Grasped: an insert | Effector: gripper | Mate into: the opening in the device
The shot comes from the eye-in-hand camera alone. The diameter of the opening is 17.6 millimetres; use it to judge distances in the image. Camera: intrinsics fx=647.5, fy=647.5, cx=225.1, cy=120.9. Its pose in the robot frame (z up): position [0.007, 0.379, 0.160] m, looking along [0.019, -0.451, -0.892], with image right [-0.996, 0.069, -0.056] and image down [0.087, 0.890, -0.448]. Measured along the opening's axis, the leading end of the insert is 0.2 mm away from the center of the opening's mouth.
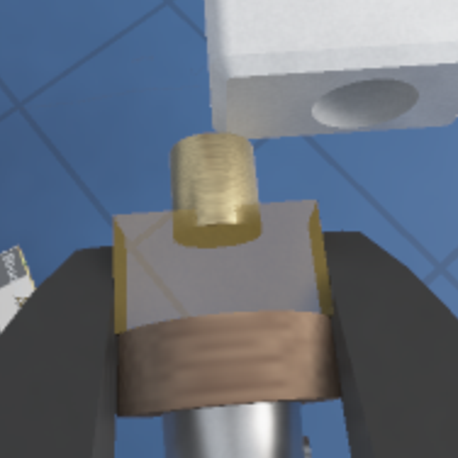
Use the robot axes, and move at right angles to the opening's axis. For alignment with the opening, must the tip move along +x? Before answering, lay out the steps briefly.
Move right ≈ 27.5 mm, along [-1.00, 0.00, 0.08]
Move farther from the camera ≈ -10.4 mm, along [-0.08, -0.02, -1.00]
x: 27.5 × -1.0 + -10.4 × -0.08 = -26.7 mm
=> no
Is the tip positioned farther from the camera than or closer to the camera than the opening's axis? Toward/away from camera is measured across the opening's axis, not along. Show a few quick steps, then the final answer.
Tip at [211, 149], opening at [364, 105]
Gap along the axis ≈ 0.2 mm
Pushed straight in, it lands at [211, 148]
Its miss has a component of 24.5 px farther from the camera
Scale that way ≈ 2.36 px/mm
Offset = 24.5 / 2.36 = 10.4 mm
=> farther
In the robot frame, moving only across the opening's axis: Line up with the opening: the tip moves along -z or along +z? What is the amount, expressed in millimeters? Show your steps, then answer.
Move right ≈ 27.5 mm, along [-1.00, 0.00, 0.08]
Move farther from the camera ≈ -10.4 mm, along [-0.08, -0.02, -1.00]
z: 27.5 × 0.08 + -10.4 × -1.0 = 12.6 mm
=> +z, 12.6 mm
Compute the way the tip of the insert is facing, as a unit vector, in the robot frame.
[0.01, -1.00, 0.02]
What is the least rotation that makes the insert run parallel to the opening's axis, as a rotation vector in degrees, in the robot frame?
[0, 0, -1]
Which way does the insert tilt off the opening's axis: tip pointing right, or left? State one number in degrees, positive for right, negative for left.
-1
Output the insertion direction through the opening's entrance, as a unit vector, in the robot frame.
[0.00, -1.00, 0.02]
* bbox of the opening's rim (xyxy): [312, 79, 418, 127]
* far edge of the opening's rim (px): [361, 126]
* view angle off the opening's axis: 65°
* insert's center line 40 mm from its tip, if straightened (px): [226, 382]
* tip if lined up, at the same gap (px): [365, 106]
